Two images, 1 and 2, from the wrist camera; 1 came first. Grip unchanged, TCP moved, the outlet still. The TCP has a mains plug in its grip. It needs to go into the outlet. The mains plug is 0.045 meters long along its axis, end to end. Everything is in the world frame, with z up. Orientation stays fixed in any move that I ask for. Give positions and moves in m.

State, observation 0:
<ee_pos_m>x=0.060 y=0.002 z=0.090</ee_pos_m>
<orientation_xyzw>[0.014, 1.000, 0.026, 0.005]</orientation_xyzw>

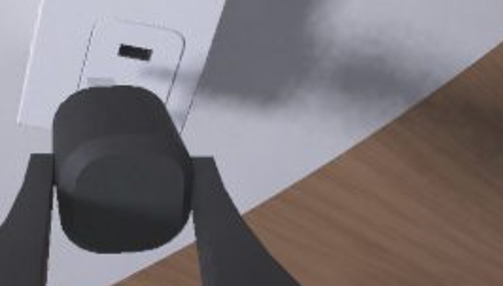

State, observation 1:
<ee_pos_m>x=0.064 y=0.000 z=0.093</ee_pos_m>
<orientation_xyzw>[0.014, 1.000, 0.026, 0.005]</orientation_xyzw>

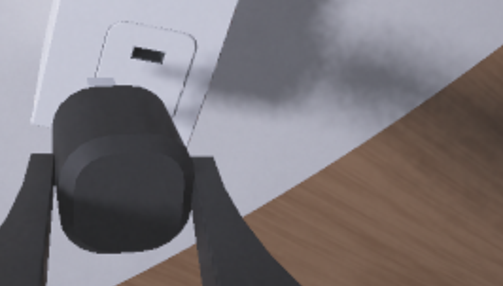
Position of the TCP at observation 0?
x=0.060 y=0.002 z=0.090
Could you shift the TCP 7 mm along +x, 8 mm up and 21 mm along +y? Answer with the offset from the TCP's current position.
x=0.007 y=0.021 z=0.008
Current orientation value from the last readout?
[0.014, 1.000, 0.026, 0.005]
